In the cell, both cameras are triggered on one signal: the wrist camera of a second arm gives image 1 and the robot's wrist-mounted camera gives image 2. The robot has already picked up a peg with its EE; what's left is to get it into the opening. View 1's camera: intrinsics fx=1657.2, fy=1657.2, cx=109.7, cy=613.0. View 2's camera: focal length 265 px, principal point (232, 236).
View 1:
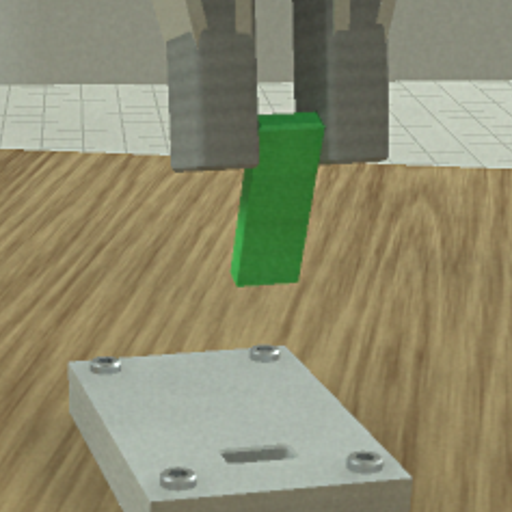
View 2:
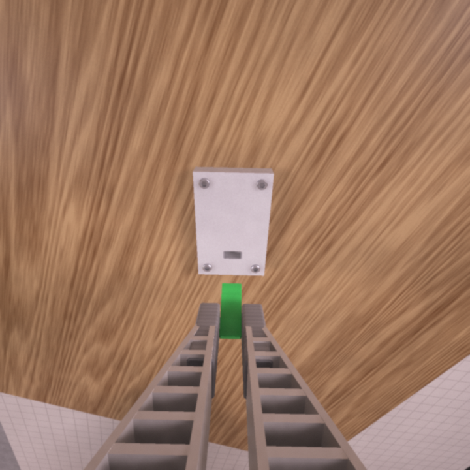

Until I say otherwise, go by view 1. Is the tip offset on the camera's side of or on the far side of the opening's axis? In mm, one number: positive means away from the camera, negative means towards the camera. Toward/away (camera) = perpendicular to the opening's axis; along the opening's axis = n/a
0.6
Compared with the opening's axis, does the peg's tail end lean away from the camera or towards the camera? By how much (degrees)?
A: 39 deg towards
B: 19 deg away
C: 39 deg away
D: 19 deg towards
D
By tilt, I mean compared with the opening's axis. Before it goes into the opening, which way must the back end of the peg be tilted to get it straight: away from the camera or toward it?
The back end must be tilted 19° away from the camera.
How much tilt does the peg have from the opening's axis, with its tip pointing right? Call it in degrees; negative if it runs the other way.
-5
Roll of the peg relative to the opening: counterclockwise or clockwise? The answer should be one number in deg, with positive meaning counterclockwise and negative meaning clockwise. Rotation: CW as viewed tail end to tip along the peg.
0
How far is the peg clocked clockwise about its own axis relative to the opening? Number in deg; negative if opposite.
0
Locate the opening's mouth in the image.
(258, 453)
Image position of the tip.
(263, 279)
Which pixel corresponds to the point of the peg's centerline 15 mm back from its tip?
(277, 189)
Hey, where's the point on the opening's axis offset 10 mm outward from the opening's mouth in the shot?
(260, 391)
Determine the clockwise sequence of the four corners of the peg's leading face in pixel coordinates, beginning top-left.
(231, 275), (290, 270), (296, 283), (237, 288)
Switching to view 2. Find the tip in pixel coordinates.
(231, 284)
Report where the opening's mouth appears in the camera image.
(232, 255)
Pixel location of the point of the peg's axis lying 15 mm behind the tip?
(230, 313)
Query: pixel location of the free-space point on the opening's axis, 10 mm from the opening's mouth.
(232, 265)
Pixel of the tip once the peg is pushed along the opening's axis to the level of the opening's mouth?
(232, 254)
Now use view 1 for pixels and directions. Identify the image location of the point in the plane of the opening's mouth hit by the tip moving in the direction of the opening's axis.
(257, 452)
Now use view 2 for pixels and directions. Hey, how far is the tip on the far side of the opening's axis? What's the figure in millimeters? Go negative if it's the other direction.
-0.7
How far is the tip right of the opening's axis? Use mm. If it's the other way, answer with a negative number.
0.0
